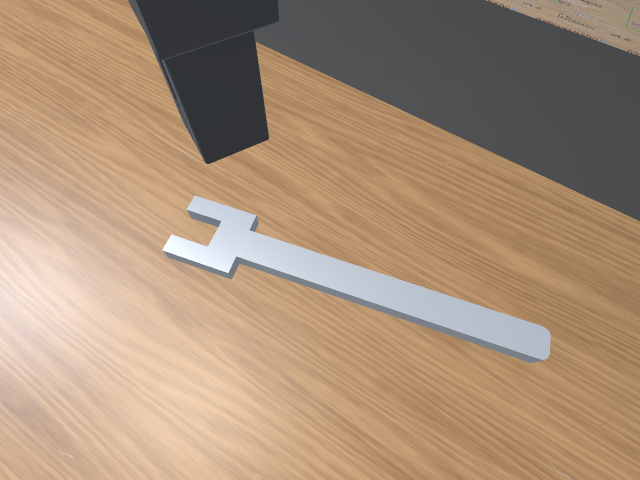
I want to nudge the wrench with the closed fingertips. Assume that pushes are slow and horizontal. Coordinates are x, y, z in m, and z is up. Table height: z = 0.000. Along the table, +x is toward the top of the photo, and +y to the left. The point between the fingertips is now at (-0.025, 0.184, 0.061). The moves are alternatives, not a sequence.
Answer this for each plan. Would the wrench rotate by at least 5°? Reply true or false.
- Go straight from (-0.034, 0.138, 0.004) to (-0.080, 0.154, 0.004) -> true
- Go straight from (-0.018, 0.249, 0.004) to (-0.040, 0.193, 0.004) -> false
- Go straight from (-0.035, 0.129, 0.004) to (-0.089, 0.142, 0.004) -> true
